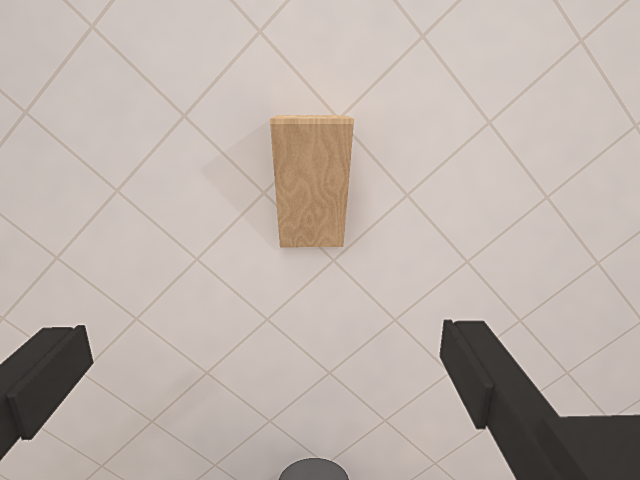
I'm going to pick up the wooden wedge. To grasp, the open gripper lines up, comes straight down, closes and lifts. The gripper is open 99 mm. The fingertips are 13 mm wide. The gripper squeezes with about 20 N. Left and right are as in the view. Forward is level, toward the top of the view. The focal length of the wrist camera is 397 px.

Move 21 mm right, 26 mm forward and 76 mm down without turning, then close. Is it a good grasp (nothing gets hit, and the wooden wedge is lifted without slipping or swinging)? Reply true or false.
true

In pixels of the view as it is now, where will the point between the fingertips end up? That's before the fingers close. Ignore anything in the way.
(329, 190)

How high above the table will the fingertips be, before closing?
11 mm

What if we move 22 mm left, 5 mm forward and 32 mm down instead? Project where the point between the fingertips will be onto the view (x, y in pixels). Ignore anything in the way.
(213, 277)

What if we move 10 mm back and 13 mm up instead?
(264, 403)

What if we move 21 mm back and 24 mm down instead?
(276, 351)

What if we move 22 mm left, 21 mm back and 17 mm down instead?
(211, 366)

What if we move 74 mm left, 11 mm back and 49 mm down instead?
(96, 298)

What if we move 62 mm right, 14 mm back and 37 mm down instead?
(439, 315)

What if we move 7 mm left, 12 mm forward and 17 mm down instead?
(250, 277)
